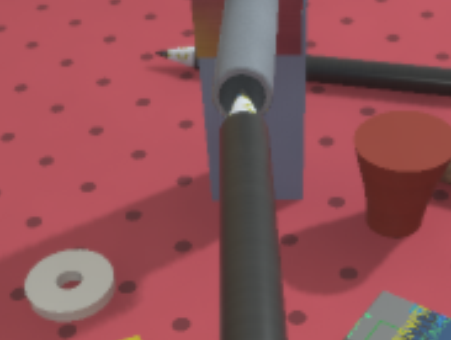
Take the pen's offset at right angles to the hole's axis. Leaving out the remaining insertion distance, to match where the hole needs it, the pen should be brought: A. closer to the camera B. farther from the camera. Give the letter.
B
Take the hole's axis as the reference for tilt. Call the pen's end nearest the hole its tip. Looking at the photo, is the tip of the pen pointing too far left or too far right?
It's pointing too far left.
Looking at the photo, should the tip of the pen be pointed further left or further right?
It should be pointed further right.
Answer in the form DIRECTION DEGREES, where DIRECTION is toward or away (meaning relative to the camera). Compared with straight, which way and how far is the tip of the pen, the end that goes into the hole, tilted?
away 5.6
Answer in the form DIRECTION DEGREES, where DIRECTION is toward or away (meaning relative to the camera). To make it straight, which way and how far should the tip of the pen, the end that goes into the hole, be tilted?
toward 5.6
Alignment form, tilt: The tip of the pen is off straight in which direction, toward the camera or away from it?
The tip is off straight by 5.6° away from the camera.
